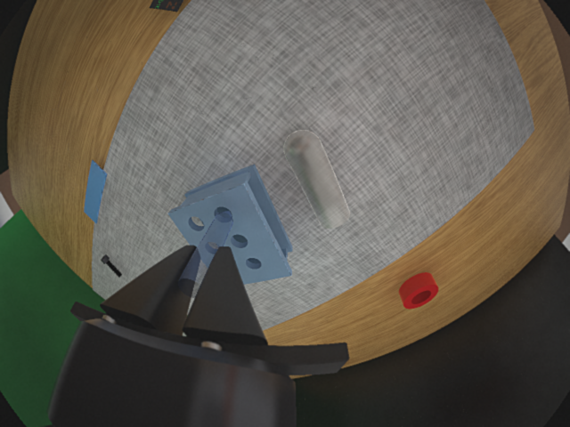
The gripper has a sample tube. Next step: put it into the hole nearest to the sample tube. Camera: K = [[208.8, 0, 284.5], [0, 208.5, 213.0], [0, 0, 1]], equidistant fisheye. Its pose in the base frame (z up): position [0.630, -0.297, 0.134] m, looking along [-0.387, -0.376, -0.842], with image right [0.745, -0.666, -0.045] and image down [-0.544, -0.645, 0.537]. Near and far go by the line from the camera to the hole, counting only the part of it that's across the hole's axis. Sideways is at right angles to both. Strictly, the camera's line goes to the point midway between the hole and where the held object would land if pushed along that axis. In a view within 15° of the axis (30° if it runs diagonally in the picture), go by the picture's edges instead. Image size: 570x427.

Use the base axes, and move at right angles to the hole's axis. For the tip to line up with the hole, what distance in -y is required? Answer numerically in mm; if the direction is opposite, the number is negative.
-1.1
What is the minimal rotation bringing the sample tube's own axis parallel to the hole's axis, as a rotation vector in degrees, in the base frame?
[2, -5, 0]
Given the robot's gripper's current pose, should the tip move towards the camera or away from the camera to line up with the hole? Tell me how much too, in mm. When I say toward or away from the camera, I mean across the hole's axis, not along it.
Away, 3.6 mm
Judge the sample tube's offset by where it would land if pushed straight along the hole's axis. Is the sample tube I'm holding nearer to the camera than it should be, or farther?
It's nearer than it should be.
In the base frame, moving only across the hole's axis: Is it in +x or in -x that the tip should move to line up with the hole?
-x
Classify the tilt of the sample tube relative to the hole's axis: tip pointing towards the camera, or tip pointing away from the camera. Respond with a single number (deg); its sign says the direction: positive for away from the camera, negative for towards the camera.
5
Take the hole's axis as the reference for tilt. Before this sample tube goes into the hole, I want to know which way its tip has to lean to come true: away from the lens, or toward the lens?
Toward the lens
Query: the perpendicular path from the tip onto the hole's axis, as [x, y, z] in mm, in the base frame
[-4.1, 1.1, 0.0]
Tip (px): (228, 212)
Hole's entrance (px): (223, 215)
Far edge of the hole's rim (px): (219, 221)
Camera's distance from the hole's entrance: 12.8 cm
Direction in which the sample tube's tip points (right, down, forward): [0.01, -0.46, 0.89]
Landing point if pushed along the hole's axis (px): (228, 212)
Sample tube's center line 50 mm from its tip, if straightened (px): (198, 276)
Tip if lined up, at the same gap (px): (222, 215)
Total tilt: 5°
